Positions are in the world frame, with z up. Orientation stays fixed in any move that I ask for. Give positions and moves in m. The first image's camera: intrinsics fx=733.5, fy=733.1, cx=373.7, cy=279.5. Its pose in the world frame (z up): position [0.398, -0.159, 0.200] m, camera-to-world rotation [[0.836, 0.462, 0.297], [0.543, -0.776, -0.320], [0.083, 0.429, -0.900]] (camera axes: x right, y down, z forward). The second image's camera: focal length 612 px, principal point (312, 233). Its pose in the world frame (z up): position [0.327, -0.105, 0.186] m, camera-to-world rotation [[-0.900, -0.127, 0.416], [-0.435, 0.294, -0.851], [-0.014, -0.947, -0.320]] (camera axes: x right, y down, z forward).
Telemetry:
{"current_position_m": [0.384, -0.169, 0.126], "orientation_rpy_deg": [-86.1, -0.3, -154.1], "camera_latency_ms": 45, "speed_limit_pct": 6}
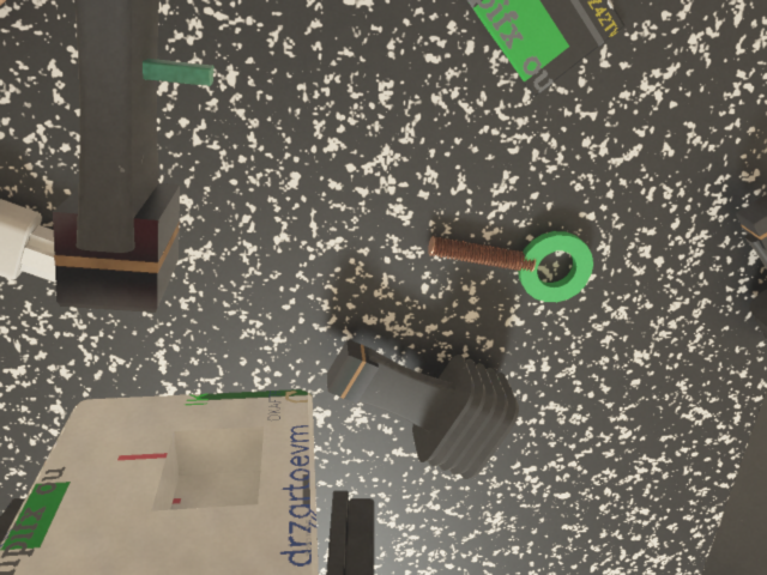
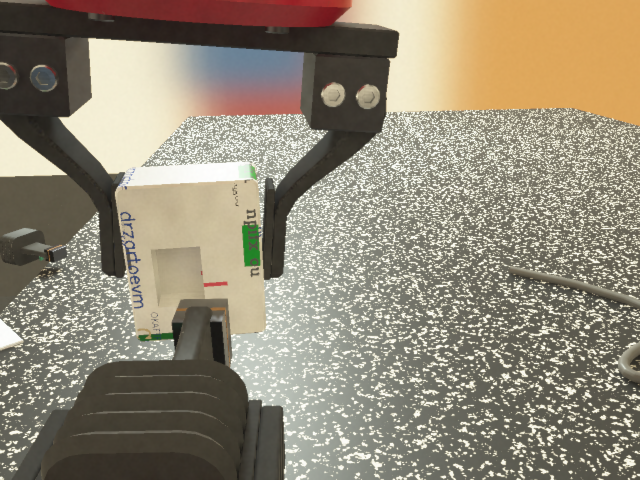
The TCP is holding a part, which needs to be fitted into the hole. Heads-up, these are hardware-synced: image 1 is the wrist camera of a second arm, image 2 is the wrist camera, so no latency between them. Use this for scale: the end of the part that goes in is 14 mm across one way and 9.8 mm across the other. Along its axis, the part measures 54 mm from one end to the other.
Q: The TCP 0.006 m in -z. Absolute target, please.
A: [0.384, -0.169, 0.120]
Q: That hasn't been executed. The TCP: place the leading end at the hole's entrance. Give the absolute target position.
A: [0.403, -0.185, 0.128]
